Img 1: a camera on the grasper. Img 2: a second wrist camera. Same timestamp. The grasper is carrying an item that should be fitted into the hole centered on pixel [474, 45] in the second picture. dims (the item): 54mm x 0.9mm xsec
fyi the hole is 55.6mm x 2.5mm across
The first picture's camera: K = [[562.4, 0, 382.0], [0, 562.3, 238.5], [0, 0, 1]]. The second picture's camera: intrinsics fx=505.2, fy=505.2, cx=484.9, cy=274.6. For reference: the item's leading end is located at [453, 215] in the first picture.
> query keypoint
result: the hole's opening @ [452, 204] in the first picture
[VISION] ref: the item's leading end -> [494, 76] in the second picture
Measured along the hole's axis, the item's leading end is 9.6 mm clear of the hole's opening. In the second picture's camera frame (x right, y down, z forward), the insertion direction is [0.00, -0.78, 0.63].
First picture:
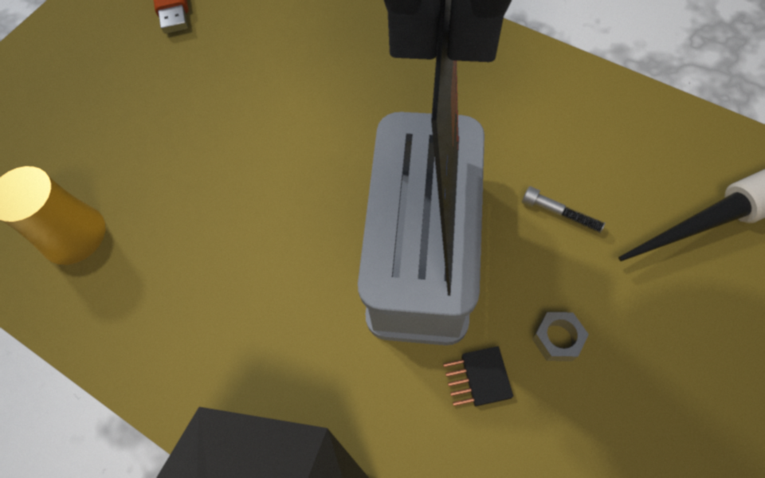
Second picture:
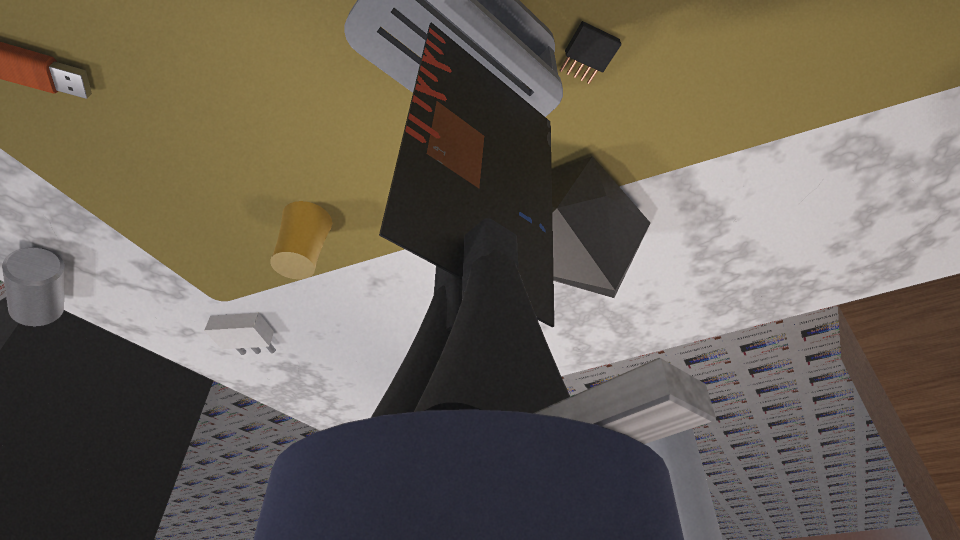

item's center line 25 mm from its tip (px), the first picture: [451, 174]
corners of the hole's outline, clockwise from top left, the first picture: [452, 136], [459, 136], [451, 281], [444, 281]
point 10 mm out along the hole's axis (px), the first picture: [454, 190]
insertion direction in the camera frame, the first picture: [0.04, 0.41, 0.91]
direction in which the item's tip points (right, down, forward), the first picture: [0.14, 0.42, 0.90]
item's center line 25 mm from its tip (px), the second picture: [490, 123]
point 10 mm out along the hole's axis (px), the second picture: [474, 60]
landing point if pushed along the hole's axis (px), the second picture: [494, 61]
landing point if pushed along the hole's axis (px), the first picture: [451, 228]
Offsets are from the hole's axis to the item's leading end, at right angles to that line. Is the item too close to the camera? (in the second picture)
No.
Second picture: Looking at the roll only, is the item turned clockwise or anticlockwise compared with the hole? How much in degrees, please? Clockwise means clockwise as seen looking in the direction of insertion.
0°
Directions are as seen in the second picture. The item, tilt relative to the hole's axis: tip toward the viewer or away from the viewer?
toward
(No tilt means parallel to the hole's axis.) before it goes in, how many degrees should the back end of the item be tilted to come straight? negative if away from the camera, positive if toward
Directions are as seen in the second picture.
+4°
